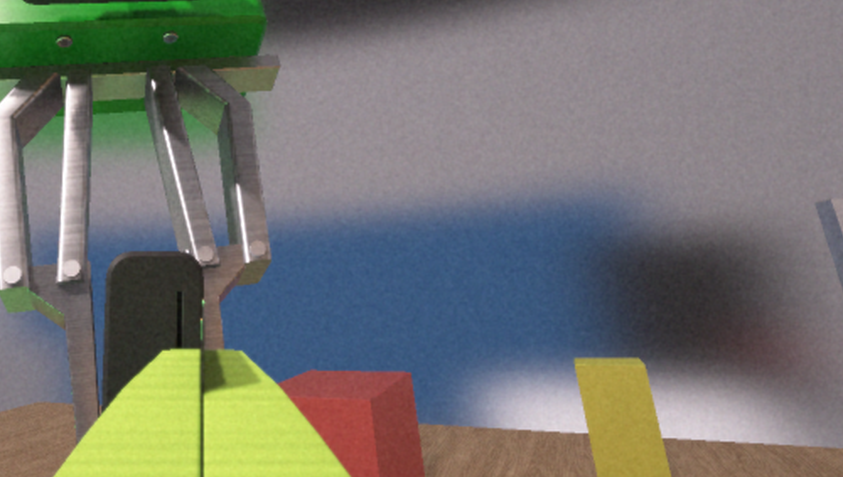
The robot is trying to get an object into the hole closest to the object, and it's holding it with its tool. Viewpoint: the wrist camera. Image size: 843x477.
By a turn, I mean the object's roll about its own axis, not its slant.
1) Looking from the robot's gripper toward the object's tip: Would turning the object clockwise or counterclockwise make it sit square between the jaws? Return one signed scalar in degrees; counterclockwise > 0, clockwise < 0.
1
